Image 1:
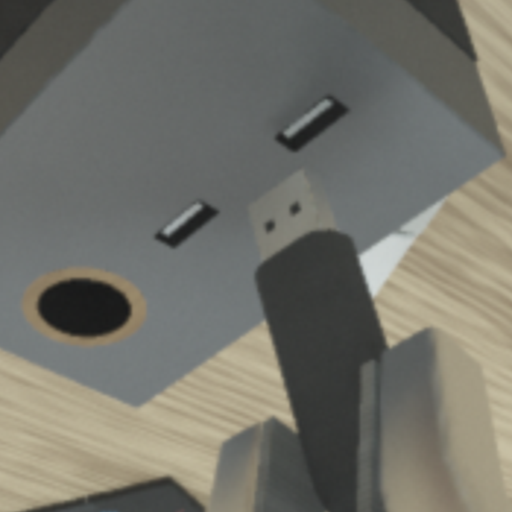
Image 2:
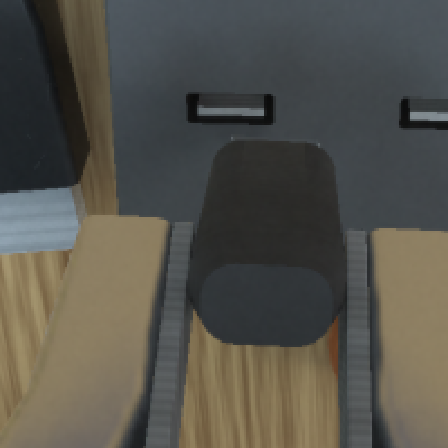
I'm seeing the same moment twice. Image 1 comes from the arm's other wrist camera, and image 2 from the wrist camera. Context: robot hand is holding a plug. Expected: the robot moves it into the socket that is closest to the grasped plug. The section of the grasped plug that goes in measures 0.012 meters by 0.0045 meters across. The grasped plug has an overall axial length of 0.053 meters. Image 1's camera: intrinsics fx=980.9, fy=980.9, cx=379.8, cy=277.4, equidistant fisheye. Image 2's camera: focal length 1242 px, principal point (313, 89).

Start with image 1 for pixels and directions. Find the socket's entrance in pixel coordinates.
(311, 124)
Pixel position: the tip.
(282, 190)
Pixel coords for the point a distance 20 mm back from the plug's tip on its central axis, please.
(316, 302)
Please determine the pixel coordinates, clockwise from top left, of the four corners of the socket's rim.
(272, 138), (329, 93), (351, 110), (294, 153)
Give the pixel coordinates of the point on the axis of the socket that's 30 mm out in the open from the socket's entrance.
(330, 266)
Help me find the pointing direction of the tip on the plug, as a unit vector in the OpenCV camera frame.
[-0.29, -0.86, 0.42]
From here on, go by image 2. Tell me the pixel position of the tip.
(274, 152)
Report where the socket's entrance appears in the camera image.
(230, 109)
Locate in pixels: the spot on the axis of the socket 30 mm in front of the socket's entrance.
(214, 230)
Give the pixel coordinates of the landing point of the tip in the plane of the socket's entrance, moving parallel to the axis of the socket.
(276, 114)
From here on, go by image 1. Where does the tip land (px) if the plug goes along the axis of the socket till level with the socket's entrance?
(278, 145)
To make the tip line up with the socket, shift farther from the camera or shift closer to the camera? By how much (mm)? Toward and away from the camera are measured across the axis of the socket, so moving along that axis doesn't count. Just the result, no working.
4 mm closer
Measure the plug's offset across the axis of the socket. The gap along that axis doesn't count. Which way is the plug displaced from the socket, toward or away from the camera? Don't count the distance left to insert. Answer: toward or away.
away
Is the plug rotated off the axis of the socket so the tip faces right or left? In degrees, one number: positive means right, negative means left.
-9.3
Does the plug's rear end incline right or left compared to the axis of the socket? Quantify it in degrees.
9.3° right
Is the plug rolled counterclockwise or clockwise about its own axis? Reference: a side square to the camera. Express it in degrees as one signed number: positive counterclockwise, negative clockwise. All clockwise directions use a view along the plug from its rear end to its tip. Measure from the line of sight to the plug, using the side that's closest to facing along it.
32.6
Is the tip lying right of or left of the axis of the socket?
left
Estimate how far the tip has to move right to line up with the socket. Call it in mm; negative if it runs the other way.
6
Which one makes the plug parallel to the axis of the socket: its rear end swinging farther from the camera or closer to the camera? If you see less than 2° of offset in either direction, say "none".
closer
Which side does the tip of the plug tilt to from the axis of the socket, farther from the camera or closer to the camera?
closer
